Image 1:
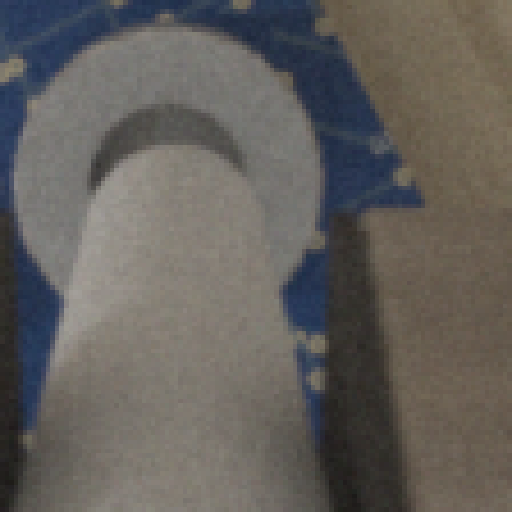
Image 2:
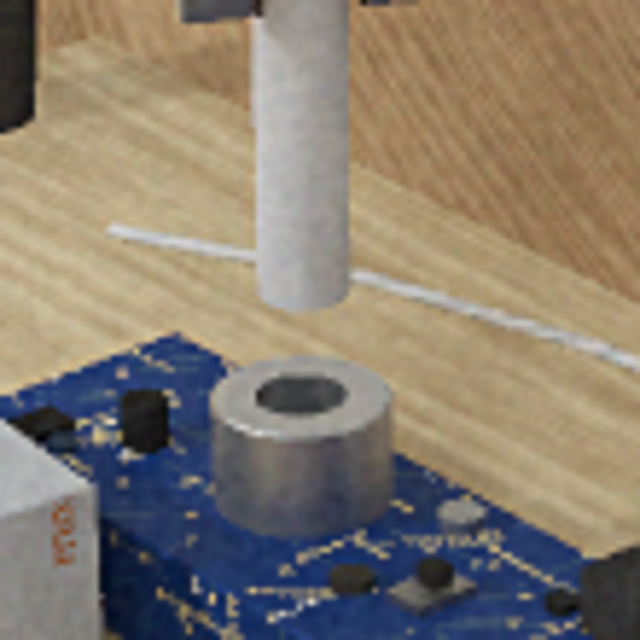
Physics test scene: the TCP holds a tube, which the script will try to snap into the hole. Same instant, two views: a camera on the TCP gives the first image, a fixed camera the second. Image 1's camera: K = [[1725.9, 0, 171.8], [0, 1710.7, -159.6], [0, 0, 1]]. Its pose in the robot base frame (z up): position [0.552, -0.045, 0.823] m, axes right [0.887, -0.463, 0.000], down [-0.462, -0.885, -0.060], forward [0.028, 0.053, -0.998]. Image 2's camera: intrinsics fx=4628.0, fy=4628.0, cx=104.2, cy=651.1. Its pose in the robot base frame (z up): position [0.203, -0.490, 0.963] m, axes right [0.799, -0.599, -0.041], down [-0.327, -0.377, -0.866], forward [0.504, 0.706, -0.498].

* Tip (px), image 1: [174, 231]
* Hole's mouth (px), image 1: [168, 182]
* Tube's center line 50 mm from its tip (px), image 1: [172, 502]
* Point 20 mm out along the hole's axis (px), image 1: [167, 224]
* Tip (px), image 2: [304, 289]
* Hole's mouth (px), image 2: [301, 394]
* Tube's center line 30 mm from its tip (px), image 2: [301, 80]
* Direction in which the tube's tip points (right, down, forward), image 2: [0.04, 0.84, 0.54]
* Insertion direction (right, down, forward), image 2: [0.04, 0.87, 0.50]
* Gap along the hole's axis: 16 mm
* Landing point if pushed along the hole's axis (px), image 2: [306, 398]
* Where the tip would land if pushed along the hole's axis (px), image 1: [174, 197]
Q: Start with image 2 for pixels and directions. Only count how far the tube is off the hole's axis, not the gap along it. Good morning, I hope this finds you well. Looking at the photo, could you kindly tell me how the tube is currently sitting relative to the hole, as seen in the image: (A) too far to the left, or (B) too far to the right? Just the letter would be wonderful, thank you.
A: B
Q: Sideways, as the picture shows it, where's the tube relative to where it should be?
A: Too far right
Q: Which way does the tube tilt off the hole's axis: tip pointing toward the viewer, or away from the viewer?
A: Away
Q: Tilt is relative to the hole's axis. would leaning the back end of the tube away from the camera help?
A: yes
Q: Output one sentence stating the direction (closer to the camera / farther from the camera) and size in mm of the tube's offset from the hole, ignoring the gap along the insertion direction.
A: The tube is 1 mm closer to the camera.
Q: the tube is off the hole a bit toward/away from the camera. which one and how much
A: toward, 1 mm
